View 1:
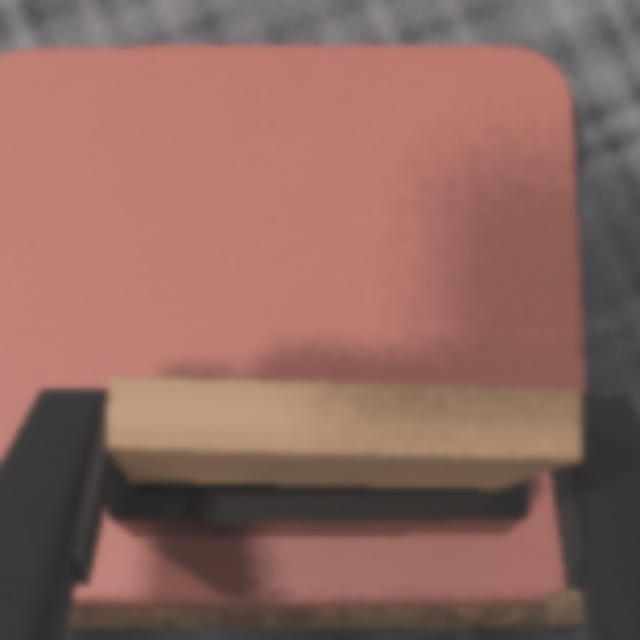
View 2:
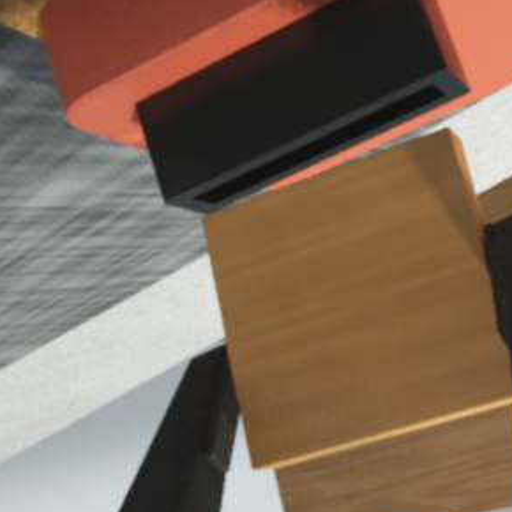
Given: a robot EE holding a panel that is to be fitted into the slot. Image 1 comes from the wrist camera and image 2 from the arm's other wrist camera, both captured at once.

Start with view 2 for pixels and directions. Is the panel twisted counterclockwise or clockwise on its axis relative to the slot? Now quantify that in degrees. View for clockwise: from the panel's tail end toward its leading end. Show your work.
Across its leading end, its midline runs from [210, 220] to [454, 131]
Matched to the slot, that would run from [212, 220] to [453, 130]
So it's rolled about 1° clockwise
=> 1 deg clockwise
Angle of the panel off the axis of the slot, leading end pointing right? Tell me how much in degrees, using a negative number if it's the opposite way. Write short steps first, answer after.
Leading end at [328, 177]
30 mm back along its center line: [376, 382]
If it were straight, that would be at [396, 377]
The difference has a component of 20.1 px left
At about 7.42 px/mm, that's 20.1 / 7.42 = 2.7 mm
Its tail end leans asin(2.7 / 30) = 5° that way, so its leading end points right
=> 5
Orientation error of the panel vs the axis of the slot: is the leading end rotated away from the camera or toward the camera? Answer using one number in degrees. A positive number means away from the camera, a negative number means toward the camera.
2
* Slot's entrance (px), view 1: [318, 463]
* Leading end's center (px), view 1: [316, 457]
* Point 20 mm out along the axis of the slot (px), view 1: [317, 433]
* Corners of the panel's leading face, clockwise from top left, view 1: [132, 424], [498, 434], [498, 488], [130, 480]
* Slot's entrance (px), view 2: [316, 147]
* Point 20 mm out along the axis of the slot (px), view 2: [361, 277]
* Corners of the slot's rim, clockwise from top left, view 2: [191, 198], [432, 83], [446, 95], [213, 204]
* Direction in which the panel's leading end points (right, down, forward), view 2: [-0.24, -0.94, 0.24]
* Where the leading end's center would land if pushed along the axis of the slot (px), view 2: [318, 147]
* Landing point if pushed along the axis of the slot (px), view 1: [316, 463]
